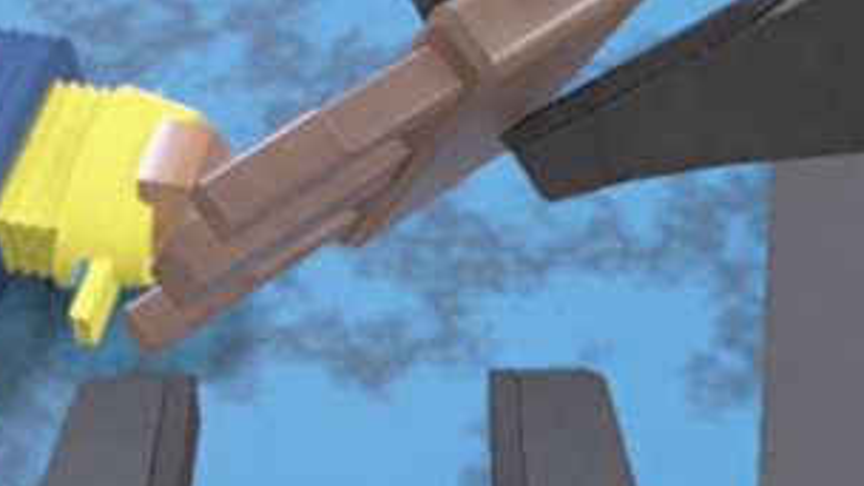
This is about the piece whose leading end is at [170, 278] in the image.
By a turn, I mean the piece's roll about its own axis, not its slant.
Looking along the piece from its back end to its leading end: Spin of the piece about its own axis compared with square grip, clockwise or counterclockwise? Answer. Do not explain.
clockwise

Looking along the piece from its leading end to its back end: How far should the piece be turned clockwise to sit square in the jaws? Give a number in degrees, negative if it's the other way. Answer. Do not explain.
11
